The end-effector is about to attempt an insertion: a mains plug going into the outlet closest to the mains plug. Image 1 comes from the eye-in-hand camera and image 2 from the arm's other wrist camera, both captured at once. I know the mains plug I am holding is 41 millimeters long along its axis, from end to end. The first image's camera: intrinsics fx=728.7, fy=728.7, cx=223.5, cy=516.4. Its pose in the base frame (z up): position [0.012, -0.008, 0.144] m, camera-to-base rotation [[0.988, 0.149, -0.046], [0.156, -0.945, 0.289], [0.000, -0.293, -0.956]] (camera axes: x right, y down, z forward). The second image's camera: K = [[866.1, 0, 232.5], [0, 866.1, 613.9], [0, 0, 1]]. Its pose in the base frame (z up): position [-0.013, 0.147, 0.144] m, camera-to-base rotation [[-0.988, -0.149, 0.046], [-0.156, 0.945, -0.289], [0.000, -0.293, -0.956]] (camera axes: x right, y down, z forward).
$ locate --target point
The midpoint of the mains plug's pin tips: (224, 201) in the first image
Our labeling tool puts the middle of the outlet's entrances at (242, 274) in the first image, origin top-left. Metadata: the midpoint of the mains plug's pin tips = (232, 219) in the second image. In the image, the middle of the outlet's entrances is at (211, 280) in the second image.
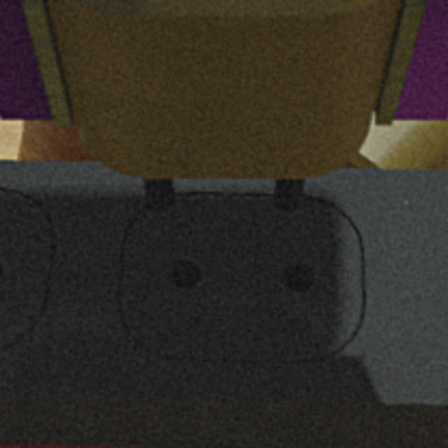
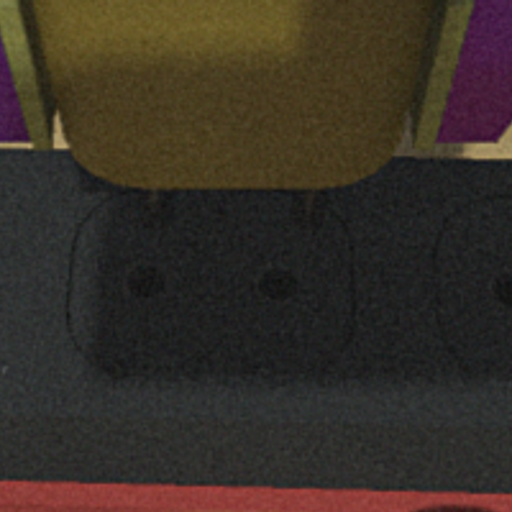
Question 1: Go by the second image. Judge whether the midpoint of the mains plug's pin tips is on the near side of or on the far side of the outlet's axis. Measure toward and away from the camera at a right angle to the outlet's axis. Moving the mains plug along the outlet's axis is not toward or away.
near side
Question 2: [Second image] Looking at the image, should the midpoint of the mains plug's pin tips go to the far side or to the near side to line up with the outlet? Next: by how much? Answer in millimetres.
far side, 2.3 mm
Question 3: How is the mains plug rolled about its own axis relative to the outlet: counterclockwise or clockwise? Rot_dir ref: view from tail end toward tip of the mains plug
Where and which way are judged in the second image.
counterclockwise
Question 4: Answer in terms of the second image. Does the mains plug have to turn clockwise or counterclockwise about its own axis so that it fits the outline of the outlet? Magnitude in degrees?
clockwise, 2°
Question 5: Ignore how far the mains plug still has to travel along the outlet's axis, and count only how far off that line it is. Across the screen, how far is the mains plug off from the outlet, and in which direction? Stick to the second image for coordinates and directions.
3.0 mm to the right
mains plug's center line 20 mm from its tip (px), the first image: (224, 87)
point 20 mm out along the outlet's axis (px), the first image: (245, 187)
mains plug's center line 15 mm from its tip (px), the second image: (232, 120)
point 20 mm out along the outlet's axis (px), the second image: (207, 172)
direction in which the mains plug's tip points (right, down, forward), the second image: [0.00, 0.29, 0.96]
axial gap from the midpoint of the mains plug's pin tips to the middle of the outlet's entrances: 14.6 mm
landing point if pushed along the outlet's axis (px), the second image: (232, 293)
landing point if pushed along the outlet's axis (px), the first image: (224, 262)
